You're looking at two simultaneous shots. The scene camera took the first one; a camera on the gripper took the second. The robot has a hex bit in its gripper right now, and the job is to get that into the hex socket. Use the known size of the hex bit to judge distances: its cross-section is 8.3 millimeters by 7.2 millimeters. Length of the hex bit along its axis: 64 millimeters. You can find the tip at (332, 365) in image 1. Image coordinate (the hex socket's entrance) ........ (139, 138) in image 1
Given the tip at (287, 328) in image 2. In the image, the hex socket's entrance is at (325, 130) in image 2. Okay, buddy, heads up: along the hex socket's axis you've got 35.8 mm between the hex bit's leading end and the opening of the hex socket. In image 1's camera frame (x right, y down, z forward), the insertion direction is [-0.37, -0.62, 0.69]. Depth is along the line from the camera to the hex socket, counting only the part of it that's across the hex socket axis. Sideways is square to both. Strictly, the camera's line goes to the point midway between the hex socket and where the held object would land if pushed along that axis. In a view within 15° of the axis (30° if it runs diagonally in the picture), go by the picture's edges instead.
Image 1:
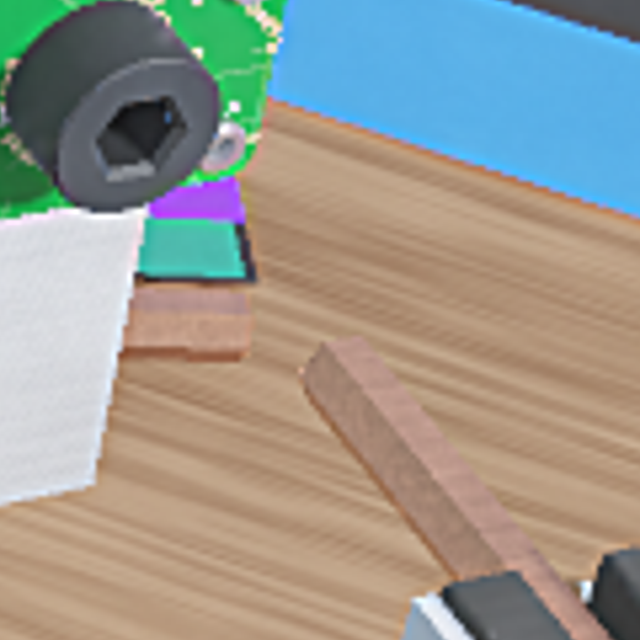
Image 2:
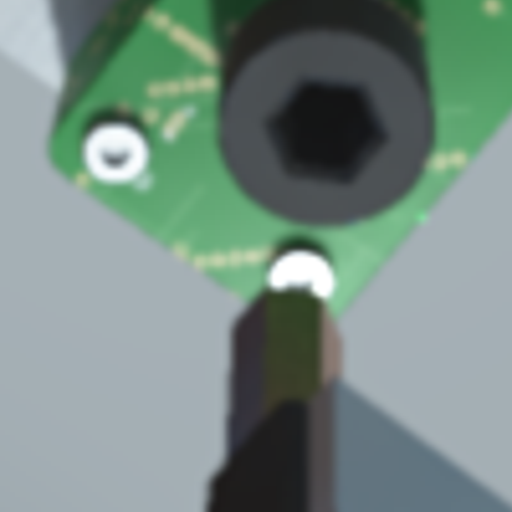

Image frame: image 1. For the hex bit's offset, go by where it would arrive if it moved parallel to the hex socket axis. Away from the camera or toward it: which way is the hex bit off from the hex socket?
away

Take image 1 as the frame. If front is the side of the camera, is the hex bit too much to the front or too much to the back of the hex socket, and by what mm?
Too much to the back, 3.1 mm.

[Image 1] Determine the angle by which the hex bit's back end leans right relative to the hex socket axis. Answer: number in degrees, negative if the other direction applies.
0.0

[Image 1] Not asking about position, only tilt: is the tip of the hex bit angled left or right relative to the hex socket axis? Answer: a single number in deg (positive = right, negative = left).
0.0
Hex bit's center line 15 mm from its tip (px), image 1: (410, 461)
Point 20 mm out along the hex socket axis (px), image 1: (234, 256)
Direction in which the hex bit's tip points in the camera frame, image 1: [-0.37, -0.62, 0.69]
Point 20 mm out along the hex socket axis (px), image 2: (327, 228)
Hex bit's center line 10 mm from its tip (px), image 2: (286, 393)
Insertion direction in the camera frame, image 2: [0.04, -0.31, 0.95]
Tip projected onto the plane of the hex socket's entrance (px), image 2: (290, 138)
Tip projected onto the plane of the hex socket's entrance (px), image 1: (158, 151)
